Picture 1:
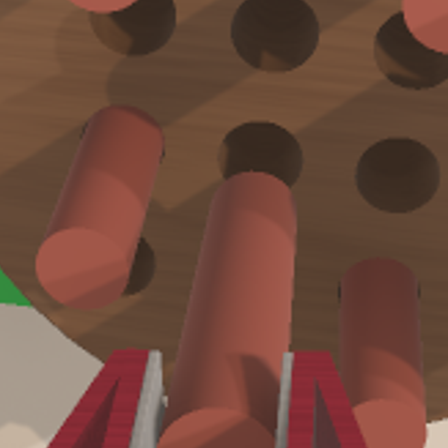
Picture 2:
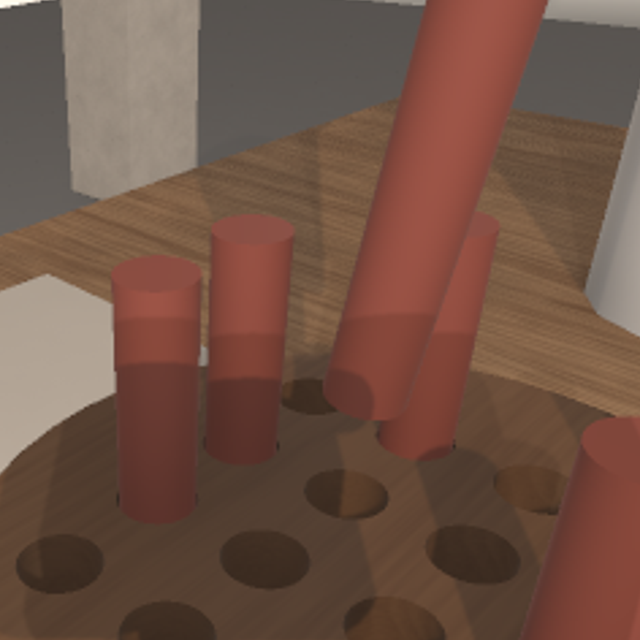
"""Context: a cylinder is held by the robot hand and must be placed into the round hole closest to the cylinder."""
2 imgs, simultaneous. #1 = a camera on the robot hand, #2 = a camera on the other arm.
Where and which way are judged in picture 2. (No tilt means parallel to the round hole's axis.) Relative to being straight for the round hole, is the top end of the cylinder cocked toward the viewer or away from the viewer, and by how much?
Toward the viewer, 4°
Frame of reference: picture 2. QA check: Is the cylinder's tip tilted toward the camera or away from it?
The tip is tilted 4° away from the camera.
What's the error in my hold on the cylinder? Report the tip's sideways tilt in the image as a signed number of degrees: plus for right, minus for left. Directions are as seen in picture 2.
-7°
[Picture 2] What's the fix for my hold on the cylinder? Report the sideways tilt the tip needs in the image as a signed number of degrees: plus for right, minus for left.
7°
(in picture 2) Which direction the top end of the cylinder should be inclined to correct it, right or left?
It should be inclined to the left.
